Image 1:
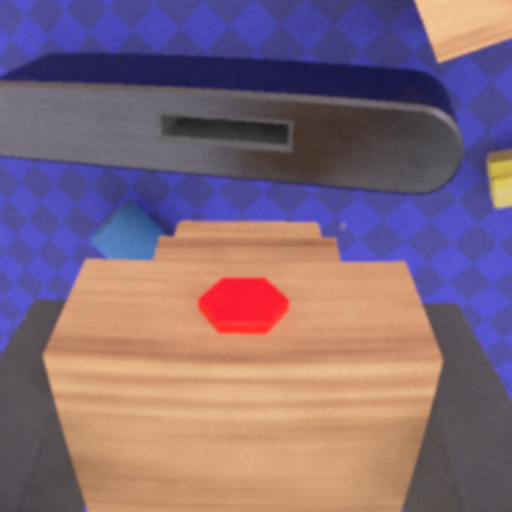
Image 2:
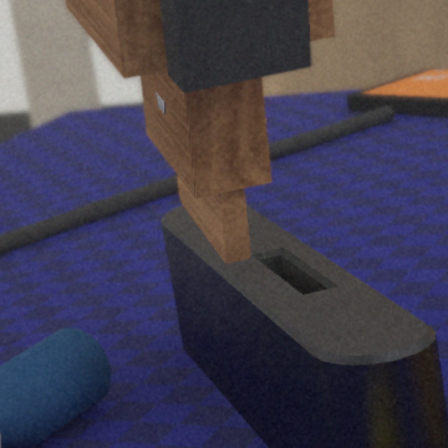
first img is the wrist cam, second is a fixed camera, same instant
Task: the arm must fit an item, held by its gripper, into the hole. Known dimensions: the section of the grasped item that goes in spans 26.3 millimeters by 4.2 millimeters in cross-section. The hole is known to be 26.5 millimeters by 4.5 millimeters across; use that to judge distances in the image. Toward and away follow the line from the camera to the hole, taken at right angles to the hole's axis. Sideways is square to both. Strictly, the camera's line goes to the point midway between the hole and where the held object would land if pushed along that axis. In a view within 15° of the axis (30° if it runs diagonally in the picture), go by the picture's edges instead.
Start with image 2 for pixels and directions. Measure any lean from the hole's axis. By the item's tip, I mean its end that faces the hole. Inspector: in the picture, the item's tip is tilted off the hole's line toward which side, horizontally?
Left

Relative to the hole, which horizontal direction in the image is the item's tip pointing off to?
Left

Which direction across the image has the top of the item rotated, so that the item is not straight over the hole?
Right

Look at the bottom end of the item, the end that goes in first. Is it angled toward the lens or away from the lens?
away

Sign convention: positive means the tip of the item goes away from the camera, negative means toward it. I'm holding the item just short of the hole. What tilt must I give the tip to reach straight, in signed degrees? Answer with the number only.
-11

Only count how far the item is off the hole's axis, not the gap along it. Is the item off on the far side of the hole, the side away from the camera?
No

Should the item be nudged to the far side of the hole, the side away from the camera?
Yes

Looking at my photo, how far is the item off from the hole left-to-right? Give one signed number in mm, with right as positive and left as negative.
-12.1 mm

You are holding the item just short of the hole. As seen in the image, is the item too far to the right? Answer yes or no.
No
